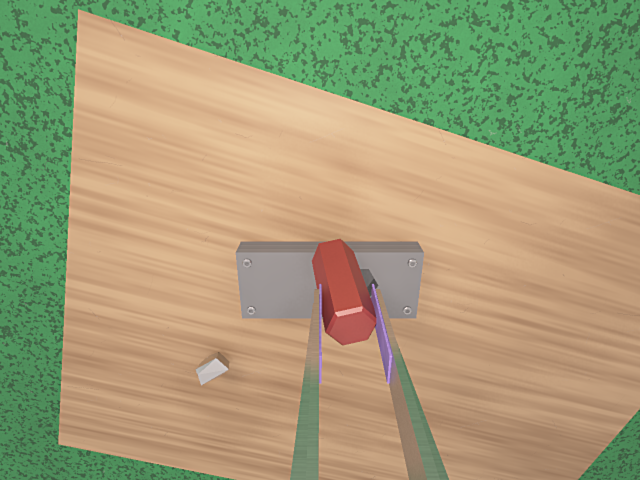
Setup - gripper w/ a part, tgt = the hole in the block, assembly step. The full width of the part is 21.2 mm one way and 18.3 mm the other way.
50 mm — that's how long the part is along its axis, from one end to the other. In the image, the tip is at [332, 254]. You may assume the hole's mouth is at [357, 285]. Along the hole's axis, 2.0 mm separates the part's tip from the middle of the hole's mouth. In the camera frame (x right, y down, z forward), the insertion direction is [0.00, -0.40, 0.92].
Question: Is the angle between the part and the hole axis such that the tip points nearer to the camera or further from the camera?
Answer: Nearer
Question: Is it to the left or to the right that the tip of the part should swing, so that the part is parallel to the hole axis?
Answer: Right
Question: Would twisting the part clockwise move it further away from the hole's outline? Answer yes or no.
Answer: No
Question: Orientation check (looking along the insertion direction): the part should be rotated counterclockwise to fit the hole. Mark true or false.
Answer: False
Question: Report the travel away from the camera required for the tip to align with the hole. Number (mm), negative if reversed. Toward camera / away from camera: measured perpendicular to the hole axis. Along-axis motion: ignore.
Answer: 20
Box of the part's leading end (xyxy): [314, 240, 349, 268]
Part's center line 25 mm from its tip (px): [341, 286]
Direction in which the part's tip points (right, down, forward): [-0.13, -0.53, 0.84]
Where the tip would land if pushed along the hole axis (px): [332, 253]
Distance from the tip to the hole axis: 23 mm
